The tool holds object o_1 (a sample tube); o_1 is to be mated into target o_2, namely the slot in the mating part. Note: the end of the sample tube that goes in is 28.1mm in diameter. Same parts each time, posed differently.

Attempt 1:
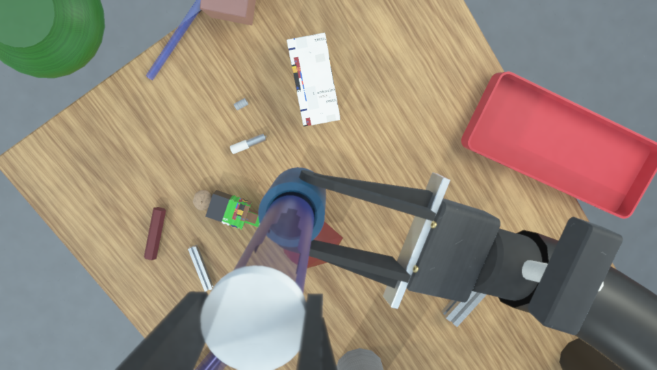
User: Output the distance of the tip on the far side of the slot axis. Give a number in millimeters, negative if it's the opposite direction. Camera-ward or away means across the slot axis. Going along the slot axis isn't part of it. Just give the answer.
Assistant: 0
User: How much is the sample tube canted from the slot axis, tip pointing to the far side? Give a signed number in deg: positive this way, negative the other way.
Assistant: 0.0
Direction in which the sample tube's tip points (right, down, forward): [0.01, -0.19, 0.98]
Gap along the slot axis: 7 mm

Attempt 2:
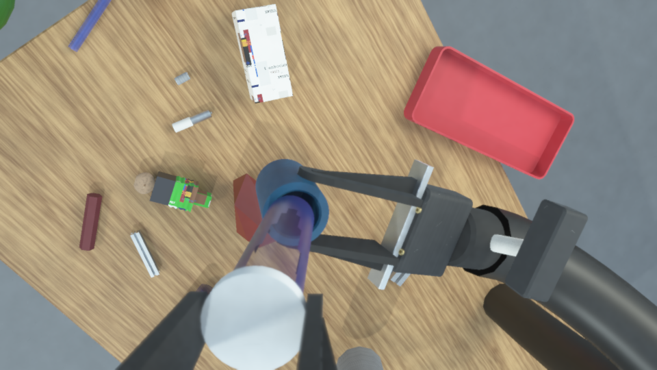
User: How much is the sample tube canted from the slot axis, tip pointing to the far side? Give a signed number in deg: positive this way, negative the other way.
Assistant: 10.1
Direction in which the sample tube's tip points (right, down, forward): [0.01, -0.19, 0.98]
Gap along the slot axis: 4 mm

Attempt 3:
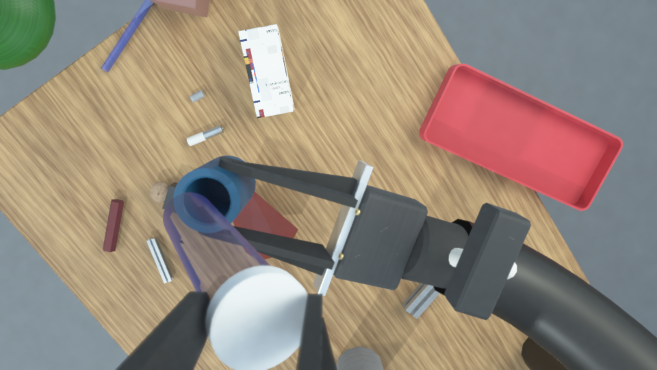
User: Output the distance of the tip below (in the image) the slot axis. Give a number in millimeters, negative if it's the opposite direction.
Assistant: 4
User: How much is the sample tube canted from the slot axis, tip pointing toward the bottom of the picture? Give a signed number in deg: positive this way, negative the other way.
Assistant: -1.9
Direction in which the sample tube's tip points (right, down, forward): [-0.45, -0.20, 0.87]
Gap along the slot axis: 23 mm
